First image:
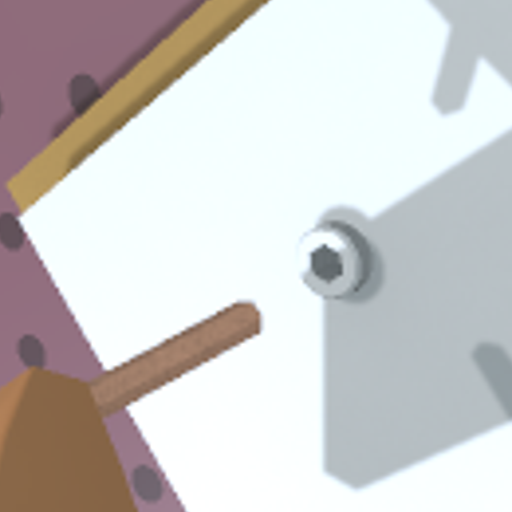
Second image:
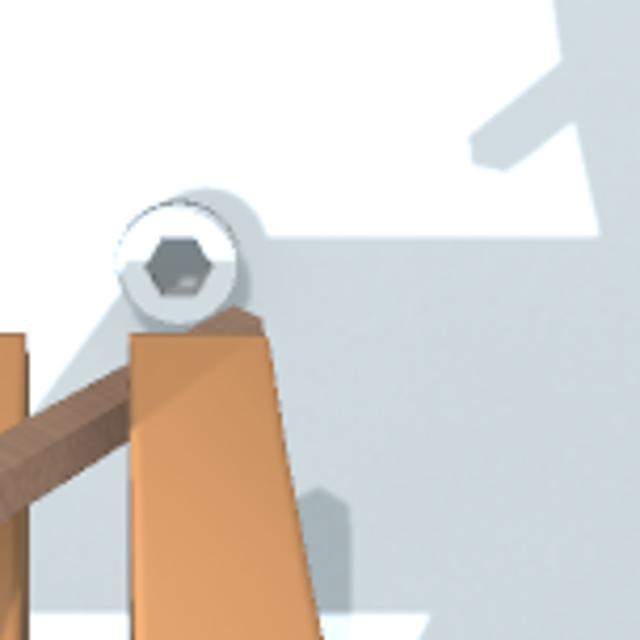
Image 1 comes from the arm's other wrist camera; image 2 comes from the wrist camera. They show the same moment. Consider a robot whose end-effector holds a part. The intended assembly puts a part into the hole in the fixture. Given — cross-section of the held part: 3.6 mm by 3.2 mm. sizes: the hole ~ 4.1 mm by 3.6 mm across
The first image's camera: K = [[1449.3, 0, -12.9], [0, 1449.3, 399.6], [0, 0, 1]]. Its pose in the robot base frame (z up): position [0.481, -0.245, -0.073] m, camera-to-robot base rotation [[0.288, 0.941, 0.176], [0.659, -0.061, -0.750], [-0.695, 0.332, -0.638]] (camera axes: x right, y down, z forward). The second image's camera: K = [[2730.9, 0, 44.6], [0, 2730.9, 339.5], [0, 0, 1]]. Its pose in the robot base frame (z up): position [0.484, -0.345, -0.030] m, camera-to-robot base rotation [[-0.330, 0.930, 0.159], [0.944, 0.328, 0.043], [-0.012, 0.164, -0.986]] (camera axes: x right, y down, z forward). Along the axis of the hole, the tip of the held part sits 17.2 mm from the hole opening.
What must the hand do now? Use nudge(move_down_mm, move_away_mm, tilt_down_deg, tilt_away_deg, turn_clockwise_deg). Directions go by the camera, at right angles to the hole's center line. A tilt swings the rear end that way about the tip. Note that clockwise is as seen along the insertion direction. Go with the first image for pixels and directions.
nudge(-1.2, 2.7, -1, -18, -23)
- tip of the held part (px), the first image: [252, 315]
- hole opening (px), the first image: [325, 264]
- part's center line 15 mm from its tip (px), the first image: [124, 384]
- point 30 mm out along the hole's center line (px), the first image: [140, 356]
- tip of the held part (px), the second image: [238, 336]
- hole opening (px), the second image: [179, 267]
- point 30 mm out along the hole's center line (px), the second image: [201, 350]
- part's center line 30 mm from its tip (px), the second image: [62, 441]
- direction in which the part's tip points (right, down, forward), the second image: [0.33, -0.16, 0.93]
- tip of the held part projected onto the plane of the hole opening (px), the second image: [221, 291]
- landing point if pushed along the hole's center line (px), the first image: [351, 264]

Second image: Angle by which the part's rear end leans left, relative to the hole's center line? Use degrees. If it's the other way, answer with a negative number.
18

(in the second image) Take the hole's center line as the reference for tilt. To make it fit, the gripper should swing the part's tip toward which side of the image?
Left
